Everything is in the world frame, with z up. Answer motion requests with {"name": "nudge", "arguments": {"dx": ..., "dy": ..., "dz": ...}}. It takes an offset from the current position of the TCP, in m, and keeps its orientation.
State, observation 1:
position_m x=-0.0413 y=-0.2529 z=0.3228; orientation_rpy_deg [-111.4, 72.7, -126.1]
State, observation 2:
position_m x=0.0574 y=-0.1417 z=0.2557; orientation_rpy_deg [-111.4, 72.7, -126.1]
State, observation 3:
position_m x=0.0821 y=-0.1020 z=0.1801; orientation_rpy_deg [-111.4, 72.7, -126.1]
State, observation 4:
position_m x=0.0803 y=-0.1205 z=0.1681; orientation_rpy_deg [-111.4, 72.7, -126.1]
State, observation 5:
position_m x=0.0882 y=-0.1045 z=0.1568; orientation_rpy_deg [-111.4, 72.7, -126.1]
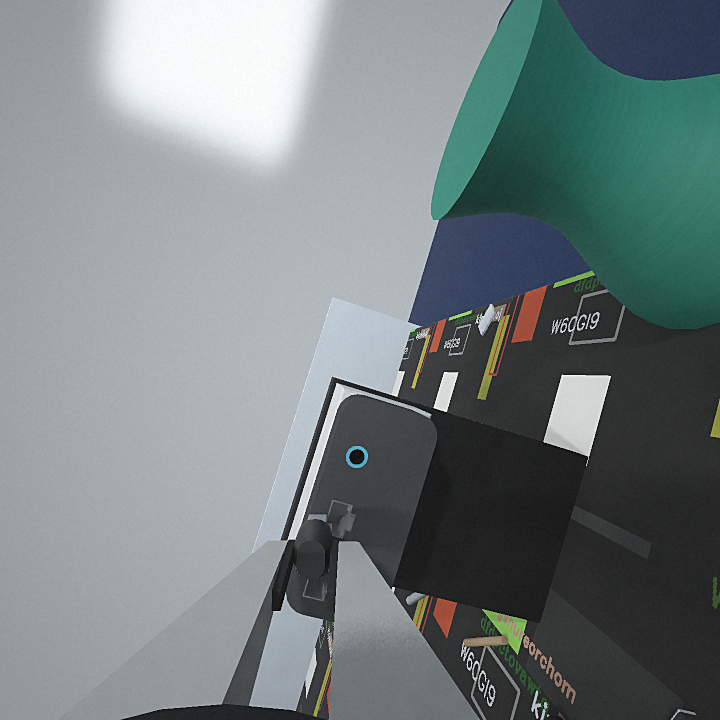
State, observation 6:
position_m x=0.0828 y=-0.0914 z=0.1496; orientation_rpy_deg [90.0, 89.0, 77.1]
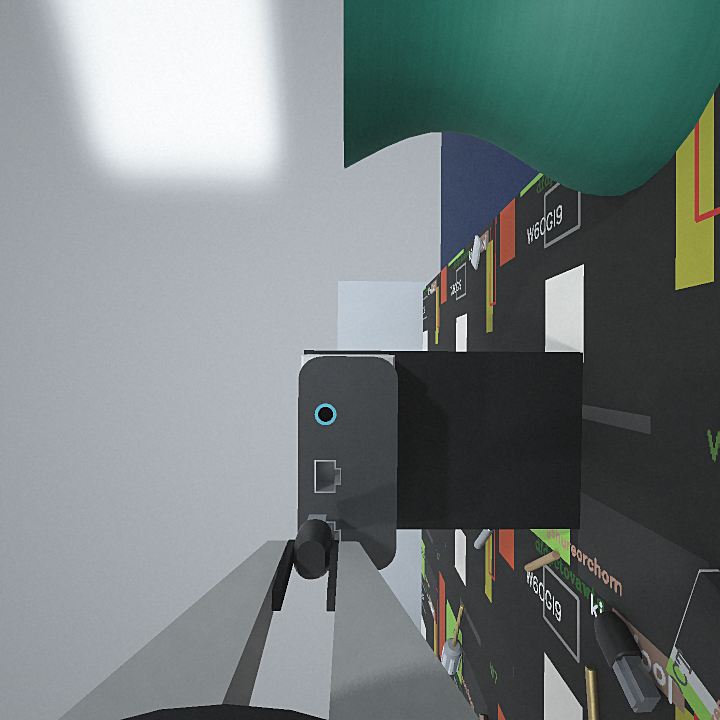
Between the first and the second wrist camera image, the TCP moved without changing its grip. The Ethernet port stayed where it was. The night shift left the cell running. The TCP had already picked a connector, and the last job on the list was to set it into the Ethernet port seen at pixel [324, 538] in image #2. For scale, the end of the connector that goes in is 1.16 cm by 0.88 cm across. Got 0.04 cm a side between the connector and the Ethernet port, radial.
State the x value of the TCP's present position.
0.0828 m
